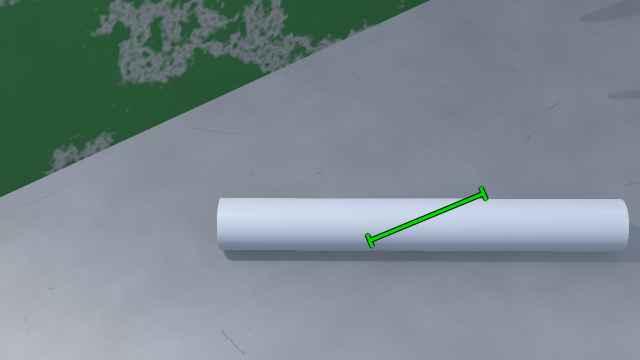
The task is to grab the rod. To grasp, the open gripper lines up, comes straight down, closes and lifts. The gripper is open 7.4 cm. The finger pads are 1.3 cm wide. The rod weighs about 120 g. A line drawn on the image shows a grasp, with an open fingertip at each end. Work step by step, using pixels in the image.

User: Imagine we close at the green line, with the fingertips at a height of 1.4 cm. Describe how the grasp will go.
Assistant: Open fingertips: (369, 240) and (483, 193)
Way in: a finger hits the rod at (363, 218).
Answer: A finger hits the rod on the way in.
